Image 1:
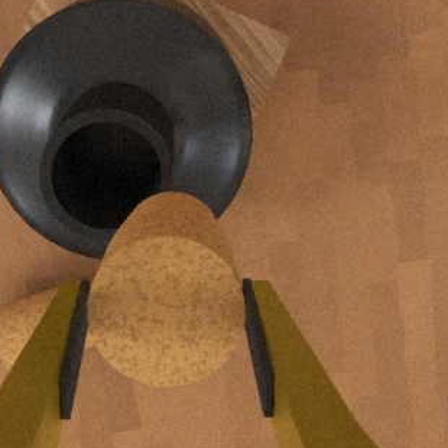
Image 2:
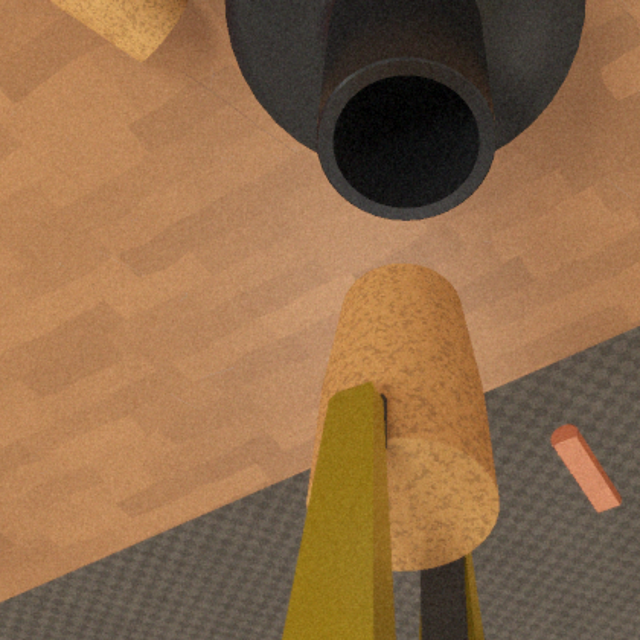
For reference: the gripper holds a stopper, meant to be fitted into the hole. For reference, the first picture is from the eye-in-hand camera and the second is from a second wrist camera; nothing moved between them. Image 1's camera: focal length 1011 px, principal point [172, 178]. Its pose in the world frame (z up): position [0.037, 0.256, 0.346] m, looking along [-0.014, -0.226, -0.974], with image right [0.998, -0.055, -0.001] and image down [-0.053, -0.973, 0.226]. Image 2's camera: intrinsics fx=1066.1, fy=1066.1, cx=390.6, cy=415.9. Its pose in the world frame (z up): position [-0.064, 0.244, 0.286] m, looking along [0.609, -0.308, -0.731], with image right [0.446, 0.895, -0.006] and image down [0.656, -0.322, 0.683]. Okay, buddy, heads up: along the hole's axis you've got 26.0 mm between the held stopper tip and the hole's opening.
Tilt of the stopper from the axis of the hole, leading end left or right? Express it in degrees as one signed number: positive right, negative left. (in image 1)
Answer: 1
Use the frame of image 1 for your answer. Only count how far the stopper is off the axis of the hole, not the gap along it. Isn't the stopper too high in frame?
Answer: No
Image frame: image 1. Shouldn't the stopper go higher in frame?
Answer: Yes
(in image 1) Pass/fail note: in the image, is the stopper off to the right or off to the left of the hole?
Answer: Off to the right
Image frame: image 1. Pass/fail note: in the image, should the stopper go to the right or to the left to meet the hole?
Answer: To the left
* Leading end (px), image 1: [172, 238]
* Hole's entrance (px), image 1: [106, 176]
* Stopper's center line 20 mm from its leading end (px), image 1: [169, 267]
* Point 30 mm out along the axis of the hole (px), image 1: [96, 209]
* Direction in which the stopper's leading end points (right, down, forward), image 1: [0.02, -0.22, 0.98]
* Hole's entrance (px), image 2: [406, 144]
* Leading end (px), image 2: [401, 313]
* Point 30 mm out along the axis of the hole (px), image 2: [407, 241]
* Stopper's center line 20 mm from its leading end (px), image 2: [402, 391]
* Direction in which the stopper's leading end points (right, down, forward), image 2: [0.00, -0.67, 0.75]
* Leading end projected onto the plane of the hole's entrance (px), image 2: [401, 227]
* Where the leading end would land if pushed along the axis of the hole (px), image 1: [172, 206]
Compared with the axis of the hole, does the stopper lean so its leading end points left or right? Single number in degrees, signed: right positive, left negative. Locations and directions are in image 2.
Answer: 0
